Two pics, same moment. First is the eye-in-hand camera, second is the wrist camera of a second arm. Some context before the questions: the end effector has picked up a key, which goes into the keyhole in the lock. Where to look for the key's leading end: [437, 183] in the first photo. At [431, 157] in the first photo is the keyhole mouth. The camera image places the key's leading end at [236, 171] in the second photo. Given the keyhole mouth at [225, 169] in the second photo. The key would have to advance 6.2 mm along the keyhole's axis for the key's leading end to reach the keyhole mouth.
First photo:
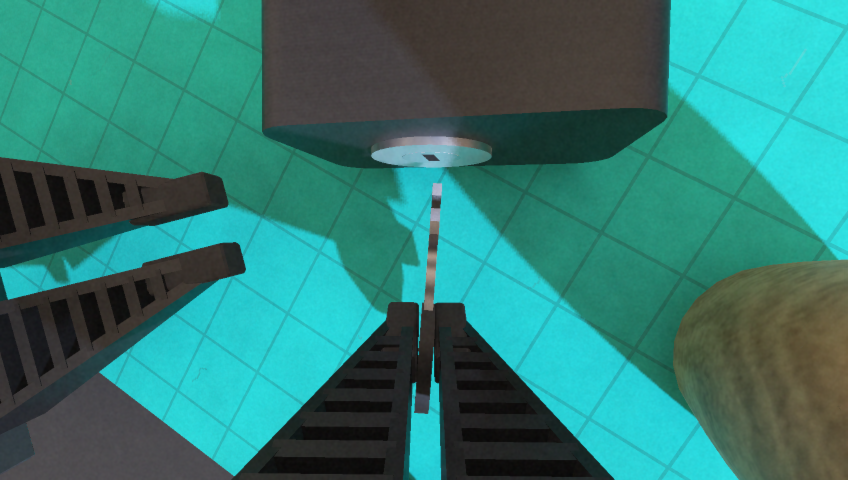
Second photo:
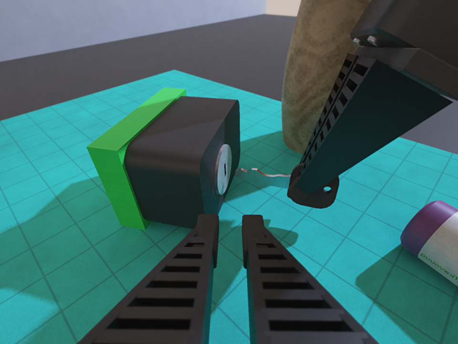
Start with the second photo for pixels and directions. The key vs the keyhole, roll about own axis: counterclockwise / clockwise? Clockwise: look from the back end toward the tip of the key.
clockwise
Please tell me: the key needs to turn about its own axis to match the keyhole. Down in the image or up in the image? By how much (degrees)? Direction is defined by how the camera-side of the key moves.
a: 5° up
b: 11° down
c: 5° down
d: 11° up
b
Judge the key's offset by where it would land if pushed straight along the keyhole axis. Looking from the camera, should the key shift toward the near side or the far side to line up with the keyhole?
Near side
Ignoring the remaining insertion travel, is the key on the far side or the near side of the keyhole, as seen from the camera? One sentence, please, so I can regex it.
It is on the far side.
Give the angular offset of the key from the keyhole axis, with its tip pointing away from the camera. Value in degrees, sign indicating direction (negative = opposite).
3
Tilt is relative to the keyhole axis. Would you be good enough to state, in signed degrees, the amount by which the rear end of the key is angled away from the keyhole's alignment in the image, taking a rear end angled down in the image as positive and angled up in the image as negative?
+3°
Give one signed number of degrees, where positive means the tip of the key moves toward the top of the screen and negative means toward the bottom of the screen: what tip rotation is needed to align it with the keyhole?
-3
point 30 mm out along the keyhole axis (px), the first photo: [430, 280]
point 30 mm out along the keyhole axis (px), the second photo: [277, 176]
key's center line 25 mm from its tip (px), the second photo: [279, 179]
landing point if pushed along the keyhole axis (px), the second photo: [225, 170]
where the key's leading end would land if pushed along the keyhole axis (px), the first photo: [437, 158]
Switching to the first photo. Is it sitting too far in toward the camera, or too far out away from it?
Too far out away from it
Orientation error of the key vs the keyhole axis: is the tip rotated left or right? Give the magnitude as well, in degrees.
4° right
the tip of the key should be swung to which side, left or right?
left
